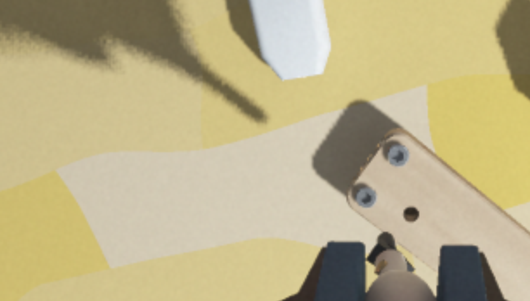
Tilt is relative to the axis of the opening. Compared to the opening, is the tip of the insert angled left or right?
Left.
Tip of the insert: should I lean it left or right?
Right.
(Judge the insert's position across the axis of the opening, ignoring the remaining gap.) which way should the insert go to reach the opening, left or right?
right
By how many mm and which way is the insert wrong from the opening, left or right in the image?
6.3 mm left
